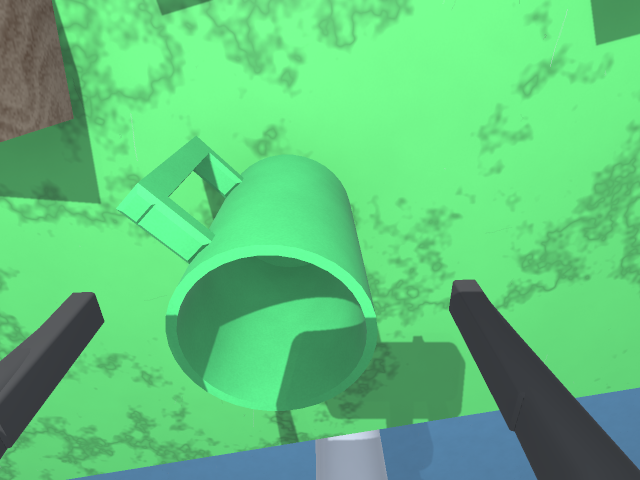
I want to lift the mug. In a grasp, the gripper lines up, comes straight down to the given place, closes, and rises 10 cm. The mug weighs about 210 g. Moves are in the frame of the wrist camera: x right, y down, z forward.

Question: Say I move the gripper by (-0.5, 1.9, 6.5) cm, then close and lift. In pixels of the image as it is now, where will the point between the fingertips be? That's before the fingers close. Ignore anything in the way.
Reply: (282, 324)

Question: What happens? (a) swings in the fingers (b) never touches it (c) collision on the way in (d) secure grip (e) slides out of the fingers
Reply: d
